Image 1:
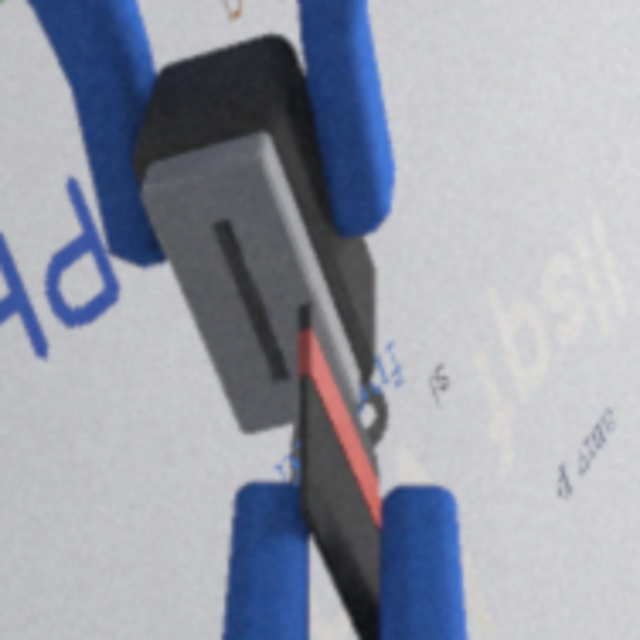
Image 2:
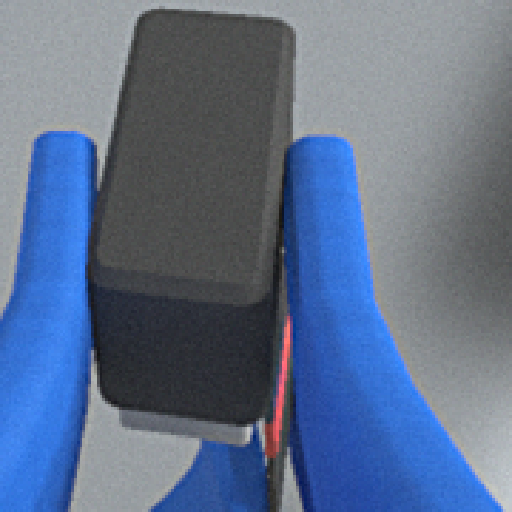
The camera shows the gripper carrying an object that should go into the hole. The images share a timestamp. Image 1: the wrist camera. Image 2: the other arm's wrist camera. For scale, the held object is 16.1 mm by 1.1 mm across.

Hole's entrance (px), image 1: (252, 304)
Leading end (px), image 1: (339, 383)
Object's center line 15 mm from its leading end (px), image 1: (342, 498)
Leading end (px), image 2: (277, 323)
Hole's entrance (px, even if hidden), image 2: (202, 303)
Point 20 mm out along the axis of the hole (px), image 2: (205, 418)
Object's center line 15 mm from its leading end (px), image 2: (280, 407)
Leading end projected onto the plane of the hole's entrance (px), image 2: (278, 271)
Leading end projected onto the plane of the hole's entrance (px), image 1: (341, 326)
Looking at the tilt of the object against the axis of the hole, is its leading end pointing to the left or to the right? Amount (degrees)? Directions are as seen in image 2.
2.0° left
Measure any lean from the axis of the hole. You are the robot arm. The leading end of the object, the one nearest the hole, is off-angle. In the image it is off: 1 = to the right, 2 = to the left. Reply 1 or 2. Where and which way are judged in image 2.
2
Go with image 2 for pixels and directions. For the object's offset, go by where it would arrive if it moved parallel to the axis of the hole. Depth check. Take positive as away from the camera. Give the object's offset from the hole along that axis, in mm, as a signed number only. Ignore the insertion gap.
+3.6
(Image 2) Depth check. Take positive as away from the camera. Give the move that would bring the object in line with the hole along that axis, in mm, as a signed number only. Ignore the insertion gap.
-3.6
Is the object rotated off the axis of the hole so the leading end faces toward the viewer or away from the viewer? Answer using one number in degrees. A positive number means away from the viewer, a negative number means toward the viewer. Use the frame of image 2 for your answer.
0.2
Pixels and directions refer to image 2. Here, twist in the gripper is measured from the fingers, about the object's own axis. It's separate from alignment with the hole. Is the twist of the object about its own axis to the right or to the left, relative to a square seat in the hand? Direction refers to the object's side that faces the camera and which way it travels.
Left
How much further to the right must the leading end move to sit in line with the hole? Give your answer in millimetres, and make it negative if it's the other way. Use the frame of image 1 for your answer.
-7.8
